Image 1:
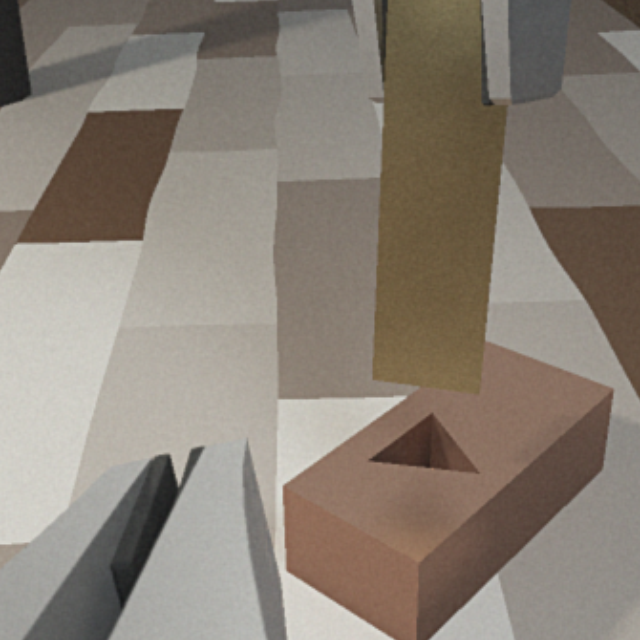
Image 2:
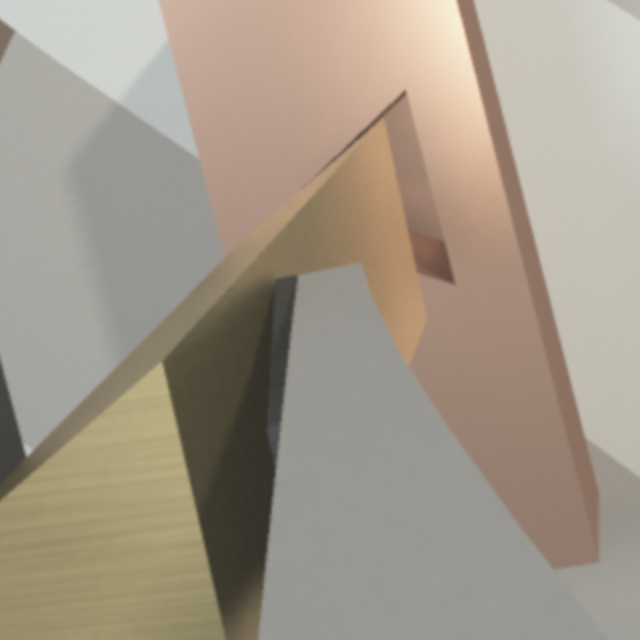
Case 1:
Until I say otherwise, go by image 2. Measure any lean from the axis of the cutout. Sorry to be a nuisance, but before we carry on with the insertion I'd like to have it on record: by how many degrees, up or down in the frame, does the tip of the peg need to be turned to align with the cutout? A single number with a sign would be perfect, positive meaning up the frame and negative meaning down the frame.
-2°
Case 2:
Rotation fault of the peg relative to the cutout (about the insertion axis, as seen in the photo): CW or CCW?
CW
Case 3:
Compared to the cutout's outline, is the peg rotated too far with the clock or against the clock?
with
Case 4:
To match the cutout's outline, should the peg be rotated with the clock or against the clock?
against
